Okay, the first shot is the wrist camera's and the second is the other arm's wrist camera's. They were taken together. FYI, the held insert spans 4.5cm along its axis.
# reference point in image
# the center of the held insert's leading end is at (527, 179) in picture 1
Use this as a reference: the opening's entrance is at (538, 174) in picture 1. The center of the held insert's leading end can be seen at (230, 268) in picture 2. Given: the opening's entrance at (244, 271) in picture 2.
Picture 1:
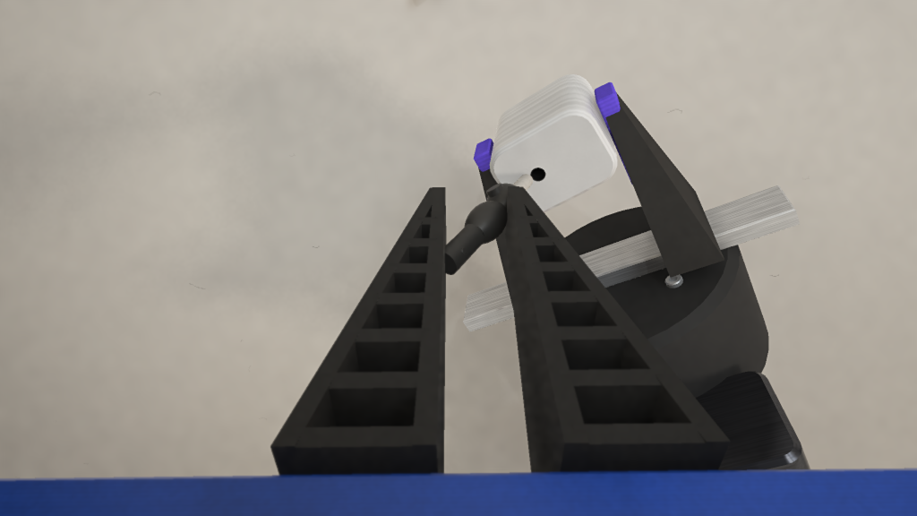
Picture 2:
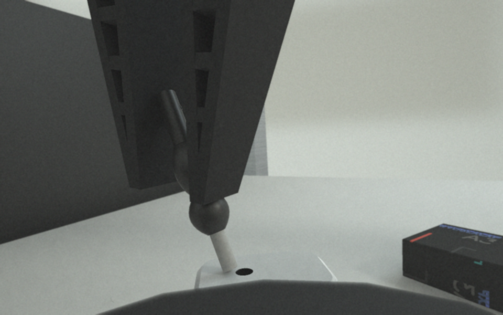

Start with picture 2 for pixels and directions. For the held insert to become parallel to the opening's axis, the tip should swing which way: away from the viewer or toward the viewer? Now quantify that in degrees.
away, 12°
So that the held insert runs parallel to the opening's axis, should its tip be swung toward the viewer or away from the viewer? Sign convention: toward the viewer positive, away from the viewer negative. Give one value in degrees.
-12
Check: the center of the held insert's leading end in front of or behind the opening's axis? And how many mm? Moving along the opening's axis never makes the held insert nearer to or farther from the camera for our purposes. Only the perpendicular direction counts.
behind, 0.4 mm
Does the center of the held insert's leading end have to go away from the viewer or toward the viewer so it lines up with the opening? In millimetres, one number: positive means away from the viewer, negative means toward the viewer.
-0.4
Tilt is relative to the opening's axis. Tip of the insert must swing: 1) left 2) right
1
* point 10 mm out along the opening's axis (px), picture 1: (537, 192)
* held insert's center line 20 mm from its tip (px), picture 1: (495, 212)
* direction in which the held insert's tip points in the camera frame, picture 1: [0.48, -0.51, 0.72]
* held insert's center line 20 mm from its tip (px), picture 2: (200, 188)
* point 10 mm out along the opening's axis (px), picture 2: (241, 229)
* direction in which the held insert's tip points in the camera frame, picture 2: [0.37, 0.92, -0.11]
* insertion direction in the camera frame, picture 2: [0.06, 1.00, 0.08]
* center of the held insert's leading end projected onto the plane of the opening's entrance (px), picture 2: (230, 272)
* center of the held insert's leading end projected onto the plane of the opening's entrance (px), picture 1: (527, 178)
